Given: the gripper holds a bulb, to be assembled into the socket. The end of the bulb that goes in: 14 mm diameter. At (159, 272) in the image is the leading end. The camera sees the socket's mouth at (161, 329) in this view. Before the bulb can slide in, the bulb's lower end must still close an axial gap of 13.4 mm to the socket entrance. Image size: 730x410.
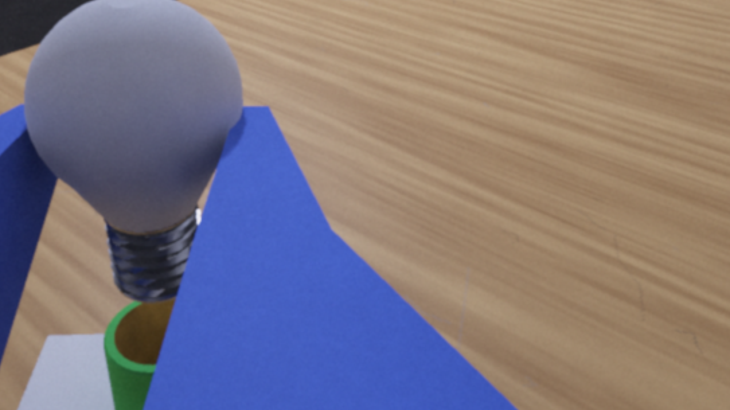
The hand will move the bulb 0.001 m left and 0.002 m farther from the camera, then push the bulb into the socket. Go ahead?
No. Tilt the bulb's upper end 3° farther from the camera, pivoting on its leading end. Then make that move, and guide it straight in.

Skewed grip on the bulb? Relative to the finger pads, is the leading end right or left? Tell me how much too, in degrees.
0°

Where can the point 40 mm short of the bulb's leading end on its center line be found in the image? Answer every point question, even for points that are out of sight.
(129, 38)

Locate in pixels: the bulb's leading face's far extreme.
(156, 244)

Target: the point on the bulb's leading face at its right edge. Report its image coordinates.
(203, 264)

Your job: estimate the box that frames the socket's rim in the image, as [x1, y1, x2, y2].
[114, 297, 207, 365]

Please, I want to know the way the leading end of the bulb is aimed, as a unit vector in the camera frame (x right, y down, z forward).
[0.00, 0.89, 0.46]

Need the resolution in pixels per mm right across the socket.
6.3

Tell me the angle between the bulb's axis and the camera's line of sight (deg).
48°

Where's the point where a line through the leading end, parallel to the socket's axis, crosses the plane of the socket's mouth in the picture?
(168, 338)

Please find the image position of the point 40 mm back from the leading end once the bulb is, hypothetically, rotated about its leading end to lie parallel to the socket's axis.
(128, 32)
